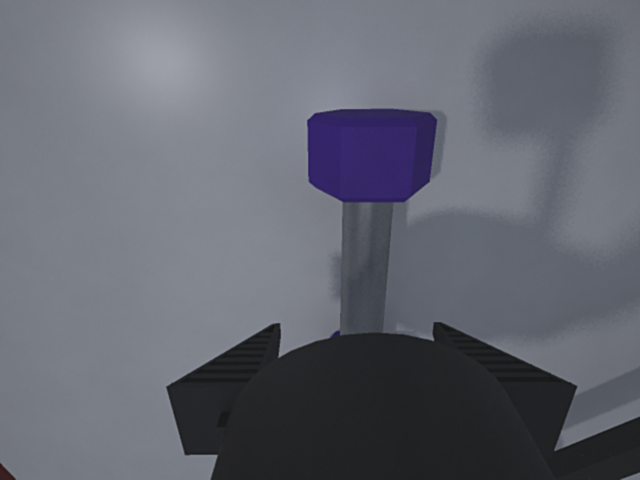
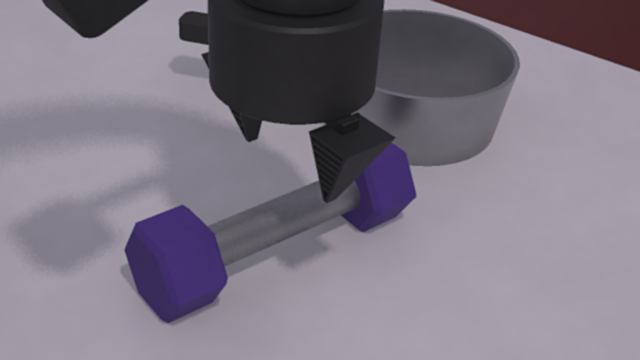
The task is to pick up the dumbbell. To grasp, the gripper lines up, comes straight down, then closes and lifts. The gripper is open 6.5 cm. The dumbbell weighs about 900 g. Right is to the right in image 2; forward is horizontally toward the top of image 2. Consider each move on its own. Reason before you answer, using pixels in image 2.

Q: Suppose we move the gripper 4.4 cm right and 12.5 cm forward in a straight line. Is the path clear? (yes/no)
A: Path of the gripper's tip: (288, 168) to (362, 61)
Height above the table: 6.3 cm to 6.3 cm
Nothing is in the way.
Answer: yes

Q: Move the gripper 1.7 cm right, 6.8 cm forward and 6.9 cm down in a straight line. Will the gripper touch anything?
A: Path of the gripper's tip: (288, 168) to (313, 197)
Height above the table: 6.3 cm to -0.6 cm
After 6.2 cm, a finger hits the dumbbell at (347, 205).
Answer: Yes
